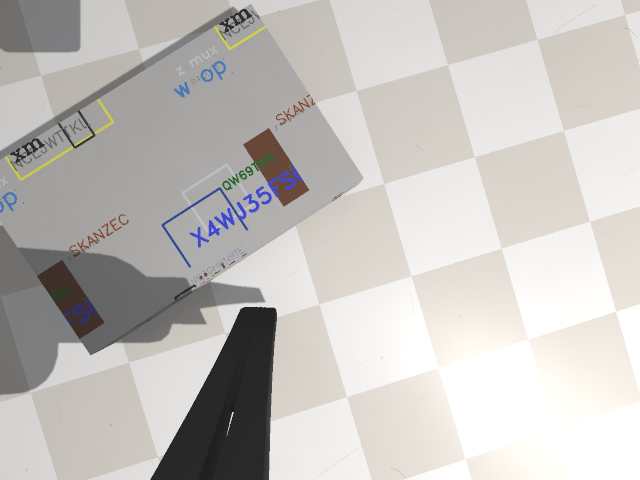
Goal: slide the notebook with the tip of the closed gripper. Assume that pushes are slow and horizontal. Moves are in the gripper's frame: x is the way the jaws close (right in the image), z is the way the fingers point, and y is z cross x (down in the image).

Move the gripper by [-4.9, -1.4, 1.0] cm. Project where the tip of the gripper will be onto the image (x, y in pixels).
[152, 271]

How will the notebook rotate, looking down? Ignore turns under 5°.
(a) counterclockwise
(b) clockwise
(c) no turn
b
